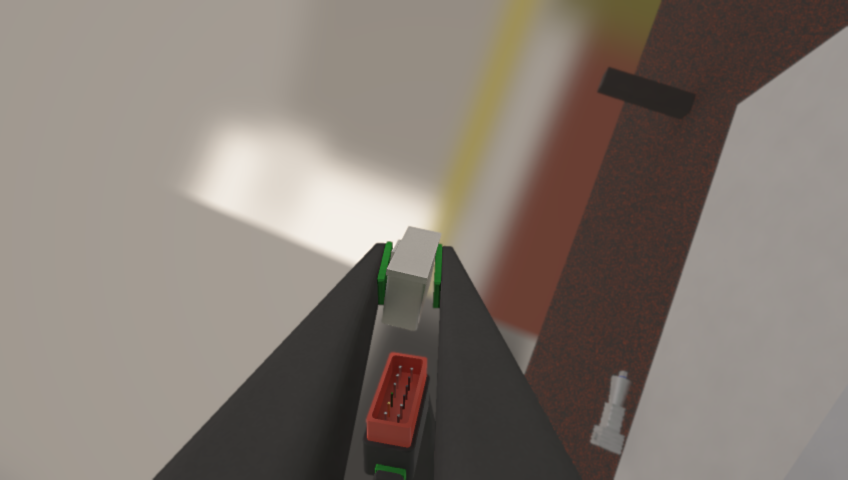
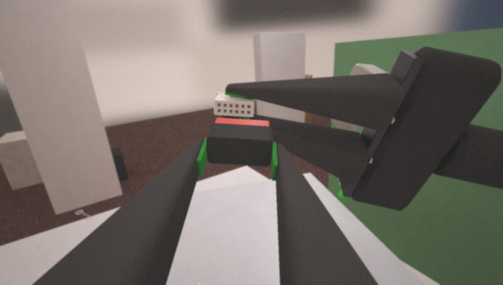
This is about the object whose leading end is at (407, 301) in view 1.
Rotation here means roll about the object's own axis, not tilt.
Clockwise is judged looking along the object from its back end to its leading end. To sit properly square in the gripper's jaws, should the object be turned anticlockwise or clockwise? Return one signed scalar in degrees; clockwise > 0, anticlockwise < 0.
-6.7
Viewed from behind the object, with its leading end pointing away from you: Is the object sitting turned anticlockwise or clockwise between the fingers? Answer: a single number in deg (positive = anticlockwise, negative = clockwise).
-6.7
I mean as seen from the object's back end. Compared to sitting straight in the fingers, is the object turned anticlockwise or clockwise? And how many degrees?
6.7 degrees clockwise
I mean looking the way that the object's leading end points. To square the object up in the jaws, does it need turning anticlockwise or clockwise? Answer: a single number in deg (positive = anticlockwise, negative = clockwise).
6.7
